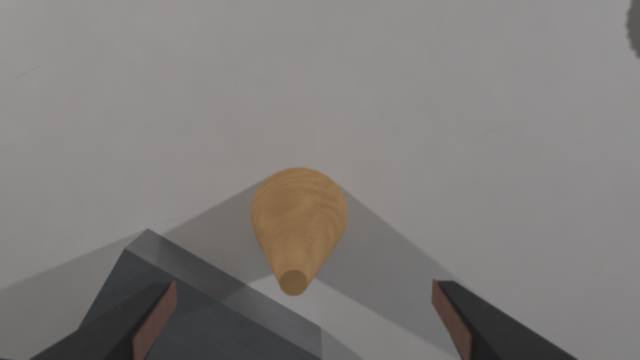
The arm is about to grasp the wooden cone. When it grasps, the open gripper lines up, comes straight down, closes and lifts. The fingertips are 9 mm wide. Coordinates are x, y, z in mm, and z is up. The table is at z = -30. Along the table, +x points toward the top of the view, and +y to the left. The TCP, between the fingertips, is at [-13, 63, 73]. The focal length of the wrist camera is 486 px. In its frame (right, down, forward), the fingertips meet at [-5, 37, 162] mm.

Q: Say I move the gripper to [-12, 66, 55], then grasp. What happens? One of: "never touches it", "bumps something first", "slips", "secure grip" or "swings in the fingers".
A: secure grip

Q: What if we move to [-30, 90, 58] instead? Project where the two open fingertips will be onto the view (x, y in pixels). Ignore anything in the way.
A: [117, 320] and [348, 318]
